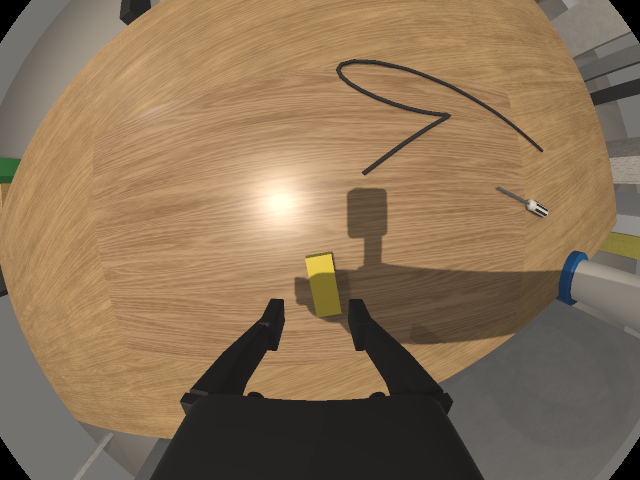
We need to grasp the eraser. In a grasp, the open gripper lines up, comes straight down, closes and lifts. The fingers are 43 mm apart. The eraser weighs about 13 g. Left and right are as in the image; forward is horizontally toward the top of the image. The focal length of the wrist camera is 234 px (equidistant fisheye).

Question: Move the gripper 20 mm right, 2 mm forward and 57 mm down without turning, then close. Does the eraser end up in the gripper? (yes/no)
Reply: no
